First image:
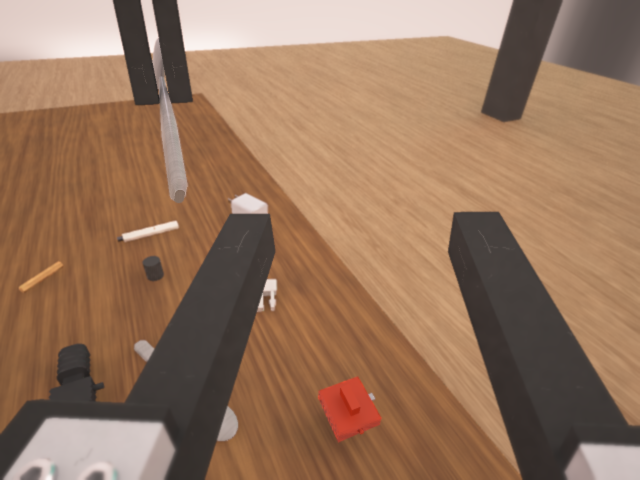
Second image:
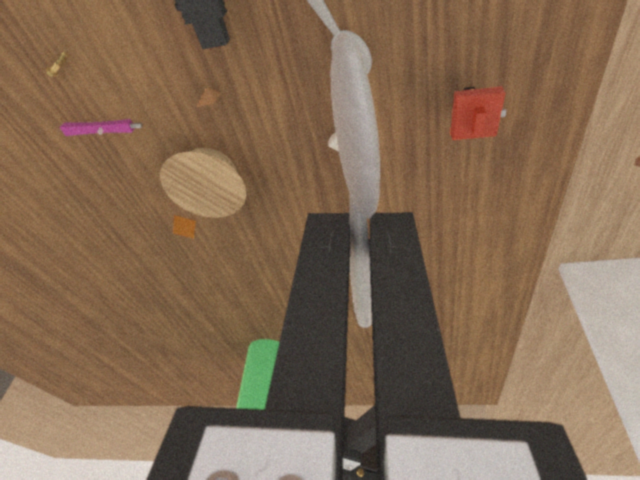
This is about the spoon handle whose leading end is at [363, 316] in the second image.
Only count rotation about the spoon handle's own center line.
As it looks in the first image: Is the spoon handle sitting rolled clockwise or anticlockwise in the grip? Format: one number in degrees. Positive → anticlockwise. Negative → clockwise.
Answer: -16
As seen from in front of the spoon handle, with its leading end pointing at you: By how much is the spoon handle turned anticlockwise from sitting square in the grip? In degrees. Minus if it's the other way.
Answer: -16
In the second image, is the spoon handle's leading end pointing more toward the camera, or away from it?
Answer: Away
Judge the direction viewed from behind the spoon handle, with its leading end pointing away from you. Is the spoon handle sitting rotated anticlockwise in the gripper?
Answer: Yes
